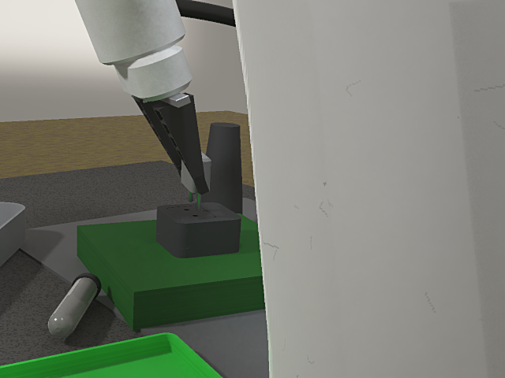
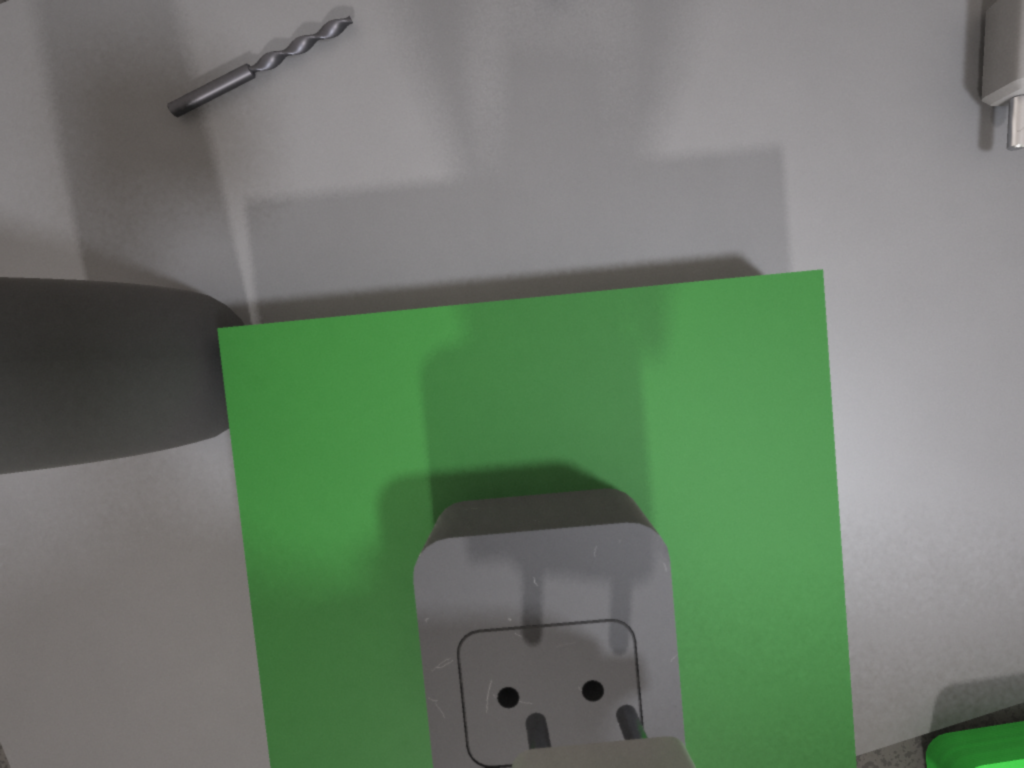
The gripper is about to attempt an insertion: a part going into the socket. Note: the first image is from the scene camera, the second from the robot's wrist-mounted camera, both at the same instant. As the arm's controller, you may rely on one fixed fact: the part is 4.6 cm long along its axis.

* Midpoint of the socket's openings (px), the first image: [191, 212]
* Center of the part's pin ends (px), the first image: [194, 205]
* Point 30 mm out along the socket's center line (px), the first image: [192, 178]
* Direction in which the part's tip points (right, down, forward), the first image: [-0.07, 0.94, 0.34]
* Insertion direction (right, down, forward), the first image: [-0.07, 0.97, 0.23]
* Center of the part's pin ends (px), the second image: [580, 716]
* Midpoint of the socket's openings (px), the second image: [550, 694]
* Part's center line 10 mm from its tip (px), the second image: [591, 754]
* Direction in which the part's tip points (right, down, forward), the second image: [-0.08, -0.10, 0.99]
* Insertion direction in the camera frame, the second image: [0.02, -0.05, 1.00]
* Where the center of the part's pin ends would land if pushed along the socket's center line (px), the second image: [577, 692]
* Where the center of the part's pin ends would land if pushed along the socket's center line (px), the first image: [193, 214]
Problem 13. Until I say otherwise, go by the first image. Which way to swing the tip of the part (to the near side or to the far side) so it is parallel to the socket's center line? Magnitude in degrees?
Near side, 6.3°
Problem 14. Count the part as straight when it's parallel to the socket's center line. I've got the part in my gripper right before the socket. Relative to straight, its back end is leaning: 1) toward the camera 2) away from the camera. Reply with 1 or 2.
1
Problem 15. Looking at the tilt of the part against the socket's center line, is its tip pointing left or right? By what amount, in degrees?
Right, 0.7°
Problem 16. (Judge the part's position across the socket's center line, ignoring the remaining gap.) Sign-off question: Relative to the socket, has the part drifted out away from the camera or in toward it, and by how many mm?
In toward the camera, 5.4 mm
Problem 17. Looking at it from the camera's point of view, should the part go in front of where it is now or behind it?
behind
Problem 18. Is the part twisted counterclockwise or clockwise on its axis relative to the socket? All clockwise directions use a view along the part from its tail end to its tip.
Clockwise
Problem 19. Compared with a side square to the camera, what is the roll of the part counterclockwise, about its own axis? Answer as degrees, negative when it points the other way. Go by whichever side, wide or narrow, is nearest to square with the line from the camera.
20.4
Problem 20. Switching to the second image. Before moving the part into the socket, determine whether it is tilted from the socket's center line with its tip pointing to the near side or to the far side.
Near side
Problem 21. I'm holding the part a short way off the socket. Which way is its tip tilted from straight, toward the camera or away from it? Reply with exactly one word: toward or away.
toward
